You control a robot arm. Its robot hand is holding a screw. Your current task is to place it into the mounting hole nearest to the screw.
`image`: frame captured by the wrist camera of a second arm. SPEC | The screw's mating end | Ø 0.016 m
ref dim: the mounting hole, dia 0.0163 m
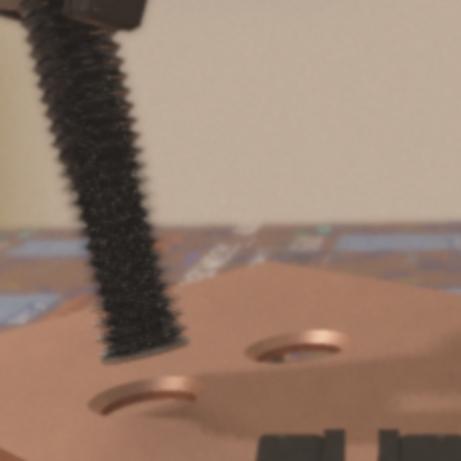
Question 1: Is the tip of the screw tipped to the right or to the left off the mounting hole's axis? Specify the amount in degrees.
right, 5°
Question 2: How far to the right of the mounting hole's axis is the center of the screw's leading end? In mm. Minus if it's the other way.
1
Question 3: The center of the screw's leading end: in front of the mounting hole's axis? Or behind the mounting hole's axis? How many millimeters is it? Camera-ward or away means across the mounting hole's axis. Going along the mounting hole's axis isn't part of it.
in front, 1 mm
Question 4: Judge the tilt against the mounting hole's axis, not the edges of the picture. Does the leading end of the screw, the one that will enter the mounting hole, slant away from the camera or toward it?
toward
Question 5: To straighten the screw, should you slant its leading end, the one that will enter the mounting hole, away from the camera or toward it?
away
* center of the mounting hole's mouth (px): (148, 395)
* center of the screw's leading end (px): (146, 354)
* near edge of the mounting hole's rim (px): (149, 410)
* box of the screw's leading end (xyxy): [104, 343, 188, 365]
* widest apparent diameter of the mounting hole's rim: 97 px
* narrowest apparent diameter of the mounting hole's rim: 29 px
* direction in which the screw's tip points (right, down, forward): [0.22, 0.97, 0.03]
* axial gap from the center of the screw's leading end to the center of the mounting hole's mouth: 7 mm
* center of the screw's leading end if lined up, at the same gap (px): (142, 353)
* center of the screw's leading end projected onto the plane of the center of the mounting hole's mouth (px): (152, 396)
